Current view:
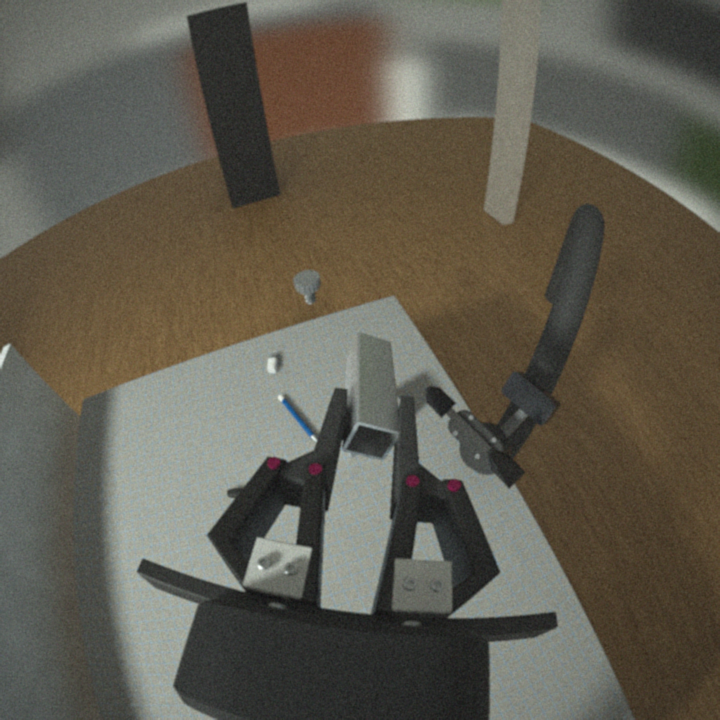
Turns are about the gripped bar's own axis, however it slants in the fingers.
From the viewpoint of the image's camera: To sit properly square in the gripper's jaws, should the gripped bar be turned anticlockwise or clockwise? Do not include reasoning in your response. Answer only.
Anticlockwise
